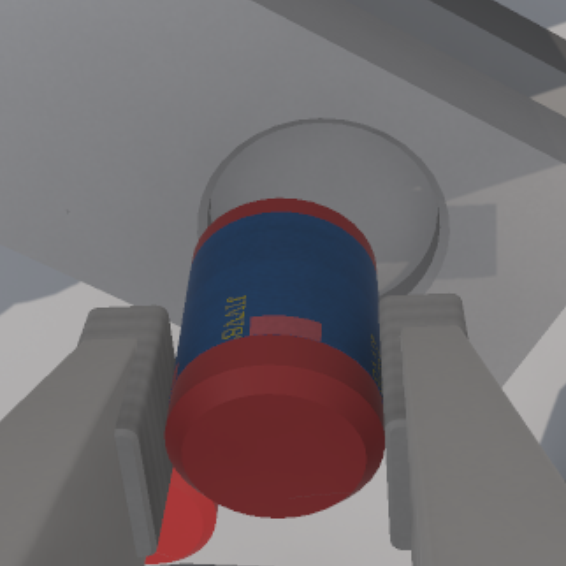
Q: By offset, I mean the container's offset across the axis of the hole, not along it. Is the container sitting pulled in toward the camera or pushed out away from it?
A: Pulled in toward the camera, 2.8 mm.
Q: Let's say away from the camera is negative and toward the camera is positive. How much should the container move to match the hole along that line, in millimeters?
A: -2.8 mm
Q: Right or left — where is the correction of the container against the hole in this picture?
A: Right
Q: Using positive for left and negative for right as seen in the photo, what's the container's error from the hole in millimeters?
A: +4.8 mm
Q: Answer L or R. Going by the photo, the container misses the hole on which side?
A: L
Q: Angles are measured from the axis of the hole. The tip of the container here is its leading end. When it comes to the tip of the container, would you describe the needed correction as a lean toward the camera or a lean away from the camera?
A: Away
